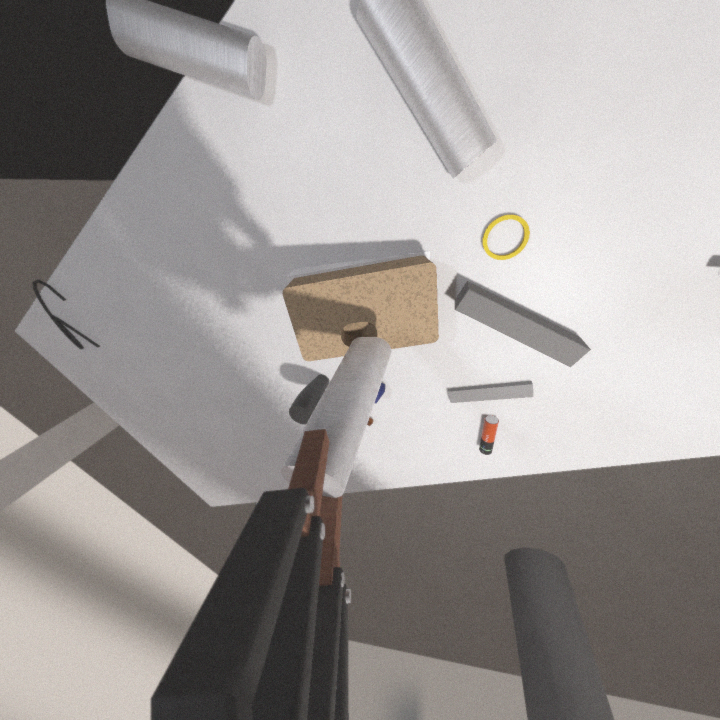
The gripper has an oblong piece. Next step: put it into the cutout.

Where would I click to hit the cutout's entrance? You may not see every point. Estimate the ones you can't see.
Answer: x=359, y=335
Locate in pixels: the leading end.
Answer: x=370, y=349
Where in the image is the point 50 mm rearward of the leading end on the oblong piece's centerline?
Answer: x=350, y=395
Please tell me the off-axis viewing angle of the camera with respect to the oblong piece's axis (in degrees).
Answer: 39°
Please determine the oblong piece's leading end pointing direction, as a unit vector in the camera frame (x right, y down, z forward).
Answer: [0.29, -0.60, 0.75]
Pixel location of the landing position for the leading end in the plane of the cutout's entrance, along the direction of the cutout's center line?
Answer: x=369, y=331
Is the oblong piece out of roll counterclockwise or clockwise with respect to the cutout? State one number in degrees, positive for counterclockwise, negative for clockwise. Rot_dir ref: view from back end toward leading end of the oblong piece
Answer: 0
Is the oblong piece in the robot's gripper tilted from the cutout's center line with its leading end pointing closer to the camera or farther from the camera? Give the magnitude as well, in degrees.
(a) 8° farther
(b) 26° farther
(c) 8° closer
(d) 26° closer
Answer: c
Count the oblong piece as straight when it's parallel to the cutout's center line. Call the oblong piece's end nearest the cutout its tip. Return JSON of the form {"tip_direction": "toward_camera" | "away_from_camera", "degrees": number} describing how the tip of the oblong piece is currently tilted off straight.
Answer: {"tip_direction": "toward_camera", "degrees": 8}
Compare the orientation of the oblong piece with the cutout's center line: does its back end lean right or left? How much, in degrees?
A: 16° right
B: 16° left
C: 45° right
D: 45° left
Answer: B
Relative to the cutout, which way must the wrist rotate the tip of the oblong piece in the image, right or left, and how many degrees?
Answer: Left, 16 degrees
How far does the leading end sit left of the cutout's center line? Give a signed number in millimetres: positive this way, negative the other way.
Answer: -9.3
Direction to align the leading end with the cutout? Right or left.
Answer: Left
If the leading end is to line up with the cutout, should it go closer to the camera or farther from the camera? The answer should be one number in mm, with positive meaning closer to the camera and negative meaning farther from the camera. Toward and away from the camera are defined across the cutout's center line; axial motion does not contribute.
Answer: -3.0
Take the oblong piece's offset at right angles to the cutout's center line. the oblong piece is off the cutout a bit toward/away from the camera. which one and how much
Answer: toward, 3.0 mm
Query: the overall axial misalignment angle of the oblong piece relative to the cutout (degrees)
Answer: 18°
